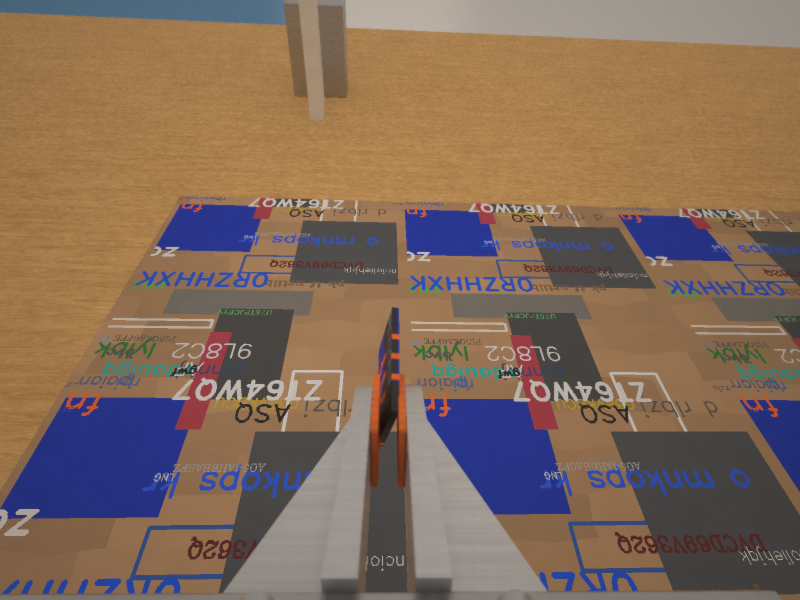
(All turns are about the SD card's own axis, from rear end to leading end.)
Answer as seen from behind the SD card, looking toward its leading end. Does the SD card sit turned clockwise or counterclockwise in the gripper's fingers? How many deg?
Clockwise, 10°
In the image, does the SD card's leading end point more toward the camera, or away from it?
Away
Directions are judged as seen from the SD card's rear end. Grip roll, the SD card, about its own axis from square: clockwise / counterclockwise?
Clockwise
